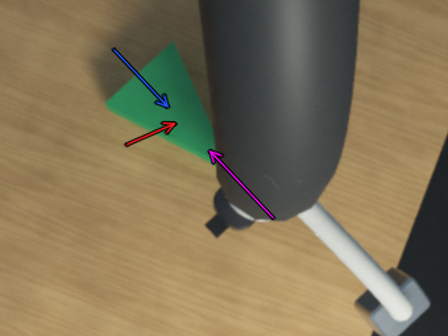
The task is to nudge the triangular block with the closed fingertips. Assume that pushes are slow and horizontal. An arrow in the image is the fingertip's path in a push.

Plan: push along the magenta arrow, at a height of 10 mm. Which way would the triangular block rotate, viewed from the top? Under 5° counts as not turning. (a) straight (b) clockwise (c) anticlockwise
a
